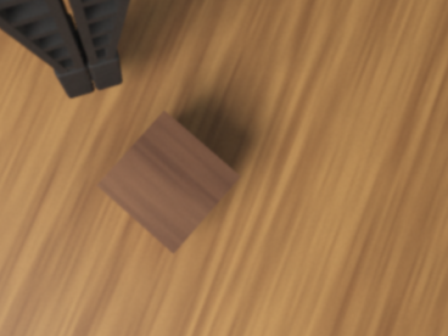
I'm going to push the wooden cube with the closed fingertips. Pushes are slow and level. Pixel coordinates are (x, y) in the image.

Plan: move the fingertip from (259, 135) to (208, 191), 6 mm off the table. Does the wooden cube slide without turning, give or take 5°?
No
